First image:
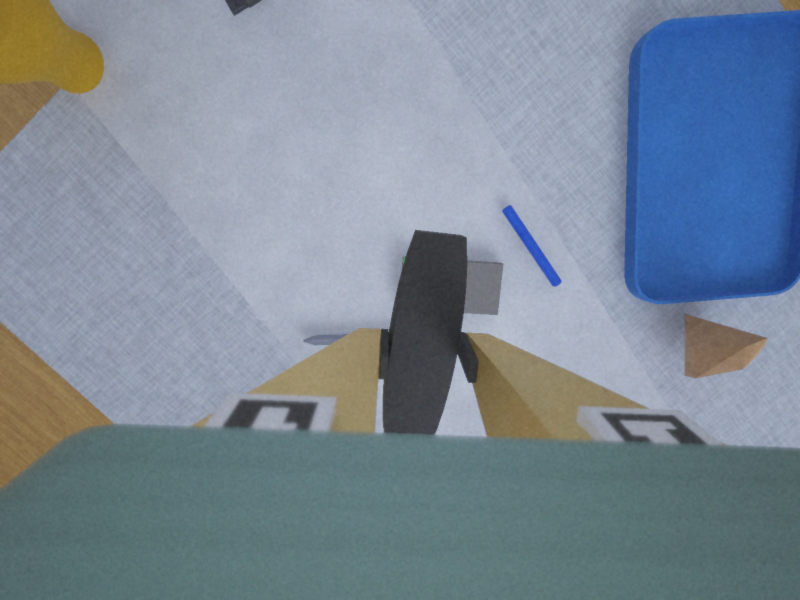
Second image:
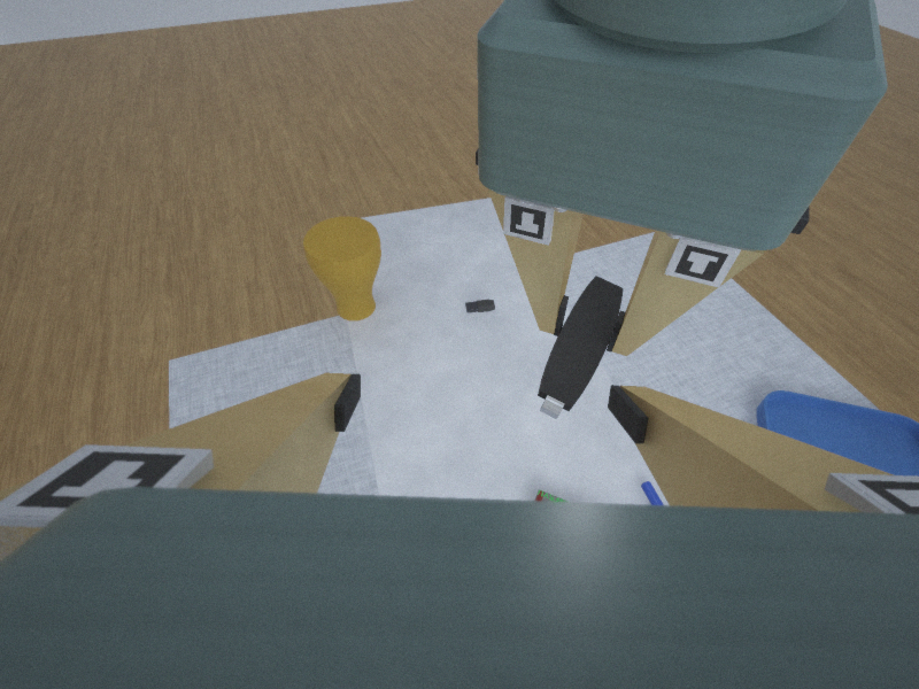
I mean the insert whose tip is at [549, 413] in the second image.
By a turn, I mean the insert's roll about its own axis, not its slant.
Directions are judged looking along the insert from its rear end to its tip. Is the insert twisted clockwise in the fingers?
no

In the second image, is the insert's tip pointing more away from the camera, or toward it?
toward
